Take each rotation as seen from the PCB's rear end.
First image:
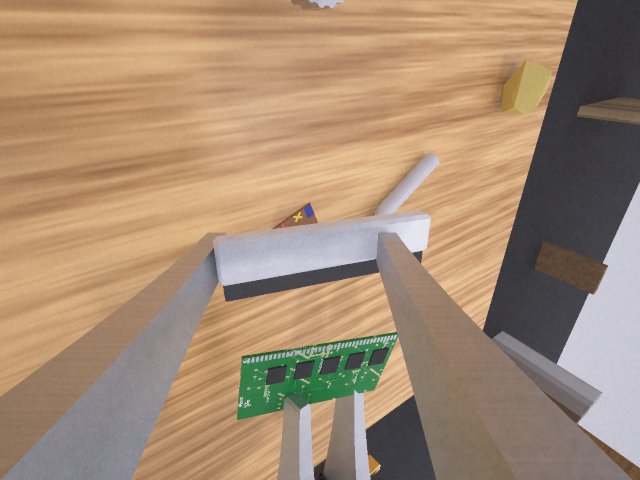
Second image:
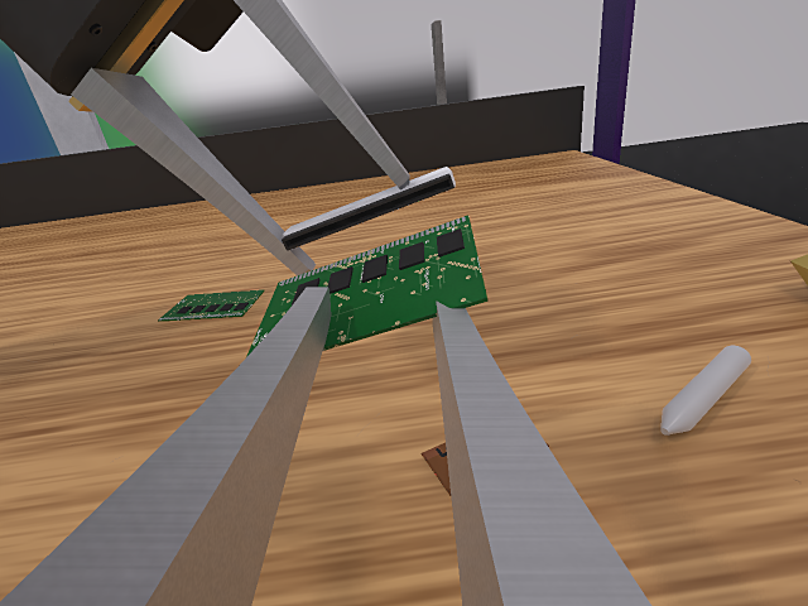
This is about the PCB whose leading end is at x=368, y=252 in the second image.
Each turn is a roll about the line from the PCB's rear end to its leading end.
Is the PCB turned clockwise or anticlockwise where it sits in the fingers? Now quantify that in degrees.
anticlockwise, 22°
